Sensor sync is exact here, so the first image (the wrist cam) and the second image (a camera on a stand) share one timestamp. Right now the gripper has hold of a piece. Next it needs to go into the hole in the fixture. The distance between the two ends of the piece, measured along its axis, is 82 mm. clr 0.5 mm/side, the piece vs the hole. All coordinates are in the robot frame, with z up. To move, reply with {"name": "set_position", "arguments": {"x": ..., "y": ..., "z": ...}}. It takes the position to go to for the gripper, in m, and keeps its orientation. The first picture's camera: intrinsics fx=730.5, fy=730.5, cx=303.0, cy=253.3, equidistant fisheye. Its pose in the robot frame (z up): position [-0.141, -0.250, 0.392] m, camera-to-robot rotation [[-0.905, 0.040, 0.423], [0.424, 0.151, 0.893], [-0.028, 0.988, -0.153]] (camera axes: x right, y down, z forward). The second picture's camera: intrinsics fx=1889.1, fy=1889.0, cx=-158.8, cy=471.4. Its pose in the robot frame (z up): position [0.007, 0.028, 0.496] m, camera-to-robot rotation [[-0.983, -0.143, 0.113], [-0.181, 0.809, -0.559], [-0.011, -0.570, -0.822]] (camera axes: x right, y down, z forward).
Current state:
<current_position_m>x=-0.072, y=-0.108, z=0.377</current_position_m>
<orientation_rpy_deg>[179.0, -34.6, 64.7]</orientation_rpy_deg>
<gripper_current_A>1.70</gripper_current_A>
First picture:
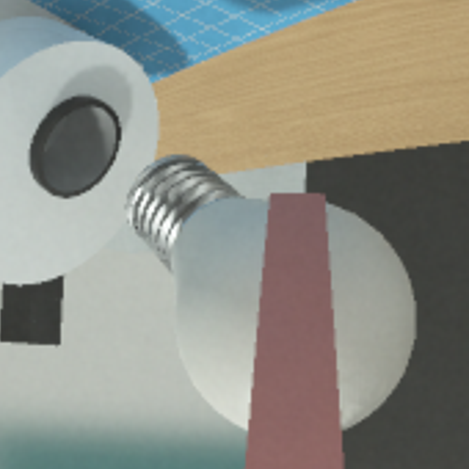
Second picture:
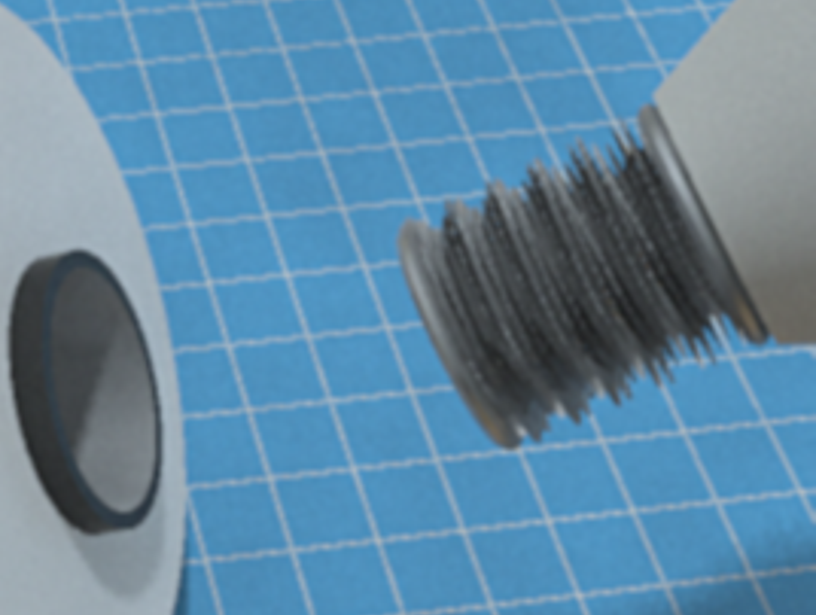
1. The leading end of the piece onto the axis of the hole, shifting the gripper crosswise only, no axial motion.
{"name": "set_position", "arguments": {"x": -0.071, "y": -0.109, "z": 0.379}}
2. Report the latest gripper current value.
1.70 A
